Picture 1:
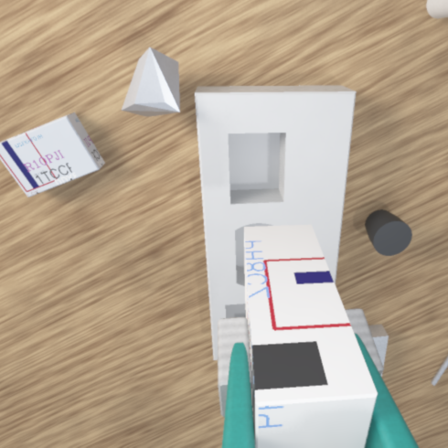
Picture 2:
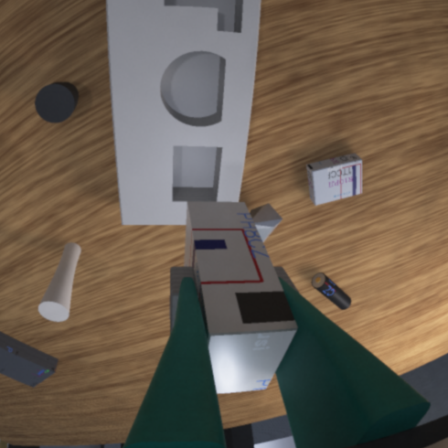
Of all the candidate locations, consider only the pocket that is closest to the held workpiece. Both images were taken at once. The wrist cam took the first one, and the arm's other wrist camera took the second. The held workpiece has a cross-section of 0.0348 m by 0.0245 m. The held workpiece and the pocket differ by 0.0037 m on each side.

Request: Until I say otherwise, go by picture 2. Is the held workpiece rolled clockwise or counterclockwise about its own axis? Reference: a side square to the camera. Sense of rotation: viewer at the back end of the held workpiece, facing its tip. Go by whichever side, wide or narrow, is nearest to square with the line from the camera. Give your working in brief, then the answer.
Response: Across its tip, its midline runs from x=186, y=235 to x=237, y=234
Square to the camera, that would run from x=187, y=241 to x=237, y=228
So it's rolled about 17° clockwise
So: Clockwise
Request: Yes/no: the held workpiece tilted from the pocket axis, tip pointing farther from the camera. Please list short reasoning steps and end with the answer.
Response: If it were straight, the held workpiece would be seen about 38° from end-on
It's seen about 37° from end-on
Its back end leans 38 - 37 = 1° closer to the camera, so its tip points farther from the camera
So: Yes
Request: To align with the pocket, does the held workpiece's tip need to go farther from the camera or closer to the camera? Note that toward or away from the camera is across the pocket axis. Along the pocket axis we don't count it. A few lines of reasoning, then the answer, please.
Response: Picture 2: tip at x=212, y=234, pocket at x=196, y=175
Picture 1: tip at x=276, y=264, pocket at x=257, y=169
Let g be the gap along the axis, d the offset away from picture 2's camera, and s the offset to the right in picture 2
s ≈ 2.4 mm
In picture 2 it looks 27.5 mm out along the axis: 0.46 g + 0.89 d - 0.01 s = 27.5
In picture 1 it looks 36.7 mm out along the axis: 0.35 g - 0.94 d - 0.01 s = 36.7
Solving: g = 78.7 mm, d = -9.8 mm
So: Farther
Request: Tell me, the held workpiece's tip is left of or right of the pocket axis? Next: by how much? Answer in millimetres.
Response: Right, 2.4 mm
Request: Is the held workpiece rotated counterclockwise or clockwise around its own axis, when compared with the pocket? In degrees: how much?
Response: 0 degrees
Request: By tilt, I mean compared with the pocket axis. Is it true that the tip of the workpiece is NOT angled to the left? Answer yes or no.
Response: no
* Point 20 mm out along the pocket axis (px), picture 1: x=260, y=182
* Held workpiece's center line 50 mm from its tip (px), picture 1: x=298, y=380
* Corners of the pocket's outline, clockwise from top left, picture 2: x=173, y=145, x=222, y=147, x=216, y=202, x=172, y=201
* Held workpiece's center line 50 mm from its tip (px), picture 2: x=233, y=322
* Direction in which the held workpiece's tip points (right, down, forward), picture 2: [-0.03, -0.66, 0.75]
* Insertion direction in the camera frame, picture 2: [0.00, -0.69, 0.73]
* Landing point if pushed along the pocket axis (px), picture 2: x=197, y=161
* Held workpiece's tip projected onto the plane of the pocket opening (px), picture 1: x=257, y=185
